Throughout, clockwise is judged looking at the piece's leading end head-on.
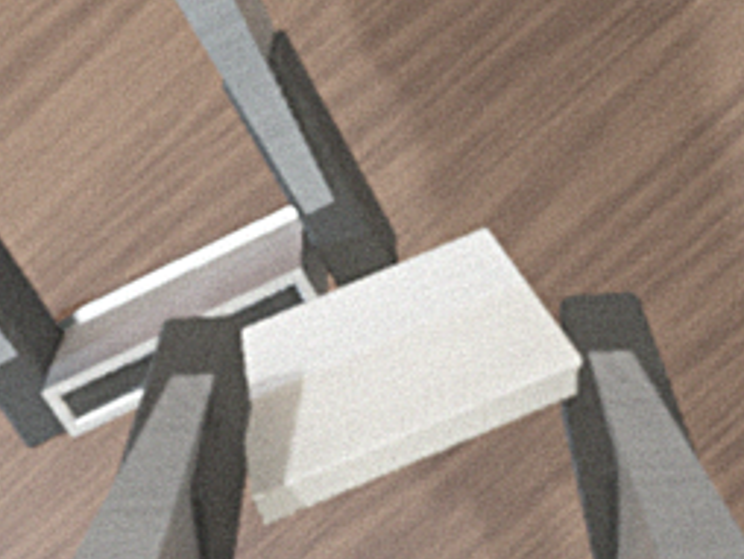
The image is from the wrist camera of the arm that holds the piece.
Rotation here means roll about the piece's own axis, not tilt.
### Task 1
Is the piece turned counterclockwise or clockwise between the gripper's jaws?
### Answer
clockwise
